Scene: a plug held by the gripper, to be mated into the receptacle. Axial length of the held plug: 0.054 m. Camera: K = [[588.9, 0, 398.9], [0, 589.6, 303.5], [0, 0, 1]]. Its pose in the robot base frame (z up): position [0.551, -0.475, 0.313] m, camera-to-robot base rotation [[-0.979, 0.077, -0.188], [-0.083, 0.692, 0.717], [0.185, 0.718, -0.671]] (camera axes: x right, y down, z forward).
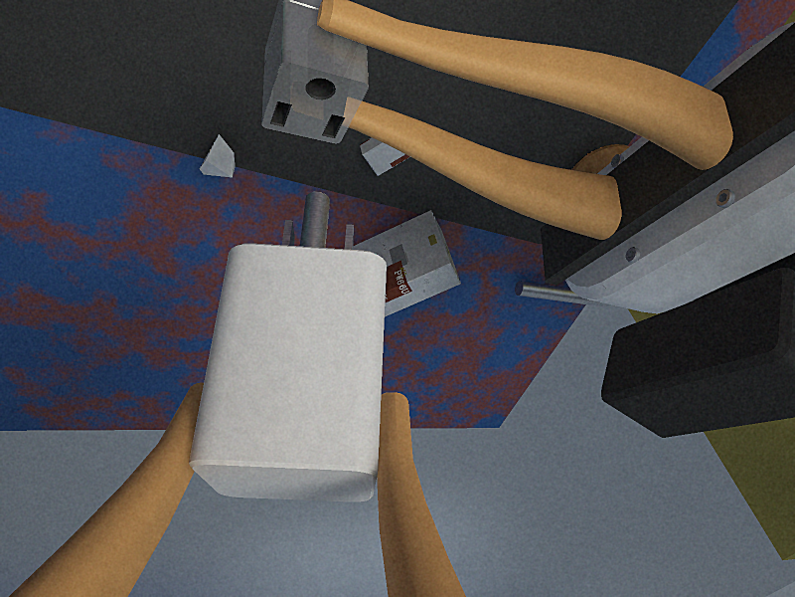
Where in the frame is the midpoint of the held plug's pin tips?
(319, 215)
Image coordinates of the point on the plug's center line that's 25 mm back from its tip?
(307, 324)
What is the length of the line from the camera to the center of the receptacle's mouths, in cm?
14.4 cm
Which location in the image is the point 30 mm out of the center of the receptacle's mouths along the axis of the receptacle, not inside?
(312, 219)
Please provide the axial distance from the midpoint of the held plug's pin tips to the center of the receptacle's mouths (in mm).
30.4
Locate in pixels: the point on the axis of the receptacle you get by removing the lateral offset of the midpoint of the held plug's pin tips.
(312, 221)
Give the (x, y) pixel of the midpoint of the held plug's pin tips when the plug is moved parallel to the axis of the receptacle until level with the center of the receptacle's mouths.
(319, 99)
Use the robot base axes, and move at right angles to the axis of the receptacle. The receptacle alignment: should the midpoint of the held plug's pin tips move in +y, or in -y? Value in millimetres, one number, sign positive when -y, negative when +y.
-2.4
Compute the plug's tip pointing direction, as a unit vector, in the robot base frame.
[-0.18, -0.28, -0.94]
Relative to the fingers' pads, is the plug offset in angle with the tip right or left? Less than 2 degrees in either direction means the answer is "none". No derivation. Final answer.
none
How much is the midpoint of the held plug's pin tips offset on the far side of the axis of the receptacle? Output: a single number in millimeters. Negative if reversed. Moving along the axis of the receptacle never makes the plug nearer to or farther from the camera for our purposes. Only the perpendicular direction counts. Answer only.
-2.5
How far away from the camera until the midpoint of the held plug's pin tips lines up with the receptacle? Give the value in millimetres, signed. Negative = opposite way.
+2.5
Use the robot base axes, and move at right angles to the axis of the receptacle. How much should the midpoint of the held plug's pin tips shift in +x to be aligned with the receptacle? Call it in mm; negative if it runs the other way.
+1.3
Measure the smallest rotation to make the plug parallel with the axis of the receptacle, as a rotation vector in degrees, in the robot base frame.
[-4, -5, 2]
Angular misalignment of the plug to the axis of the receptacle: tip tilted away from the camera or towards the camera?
away
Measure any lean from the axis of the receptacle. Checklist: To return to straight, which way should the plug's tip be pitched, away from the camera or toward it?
The tip should be pitched 4° toward the camera.
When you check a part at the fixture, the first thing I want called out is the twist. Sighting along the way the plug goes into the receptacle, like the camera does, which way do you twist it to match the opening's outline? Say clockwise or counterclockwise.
clockwise
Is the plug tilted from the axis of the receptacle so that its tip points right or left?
right
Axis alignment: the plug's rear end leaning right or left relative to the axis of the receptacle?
left
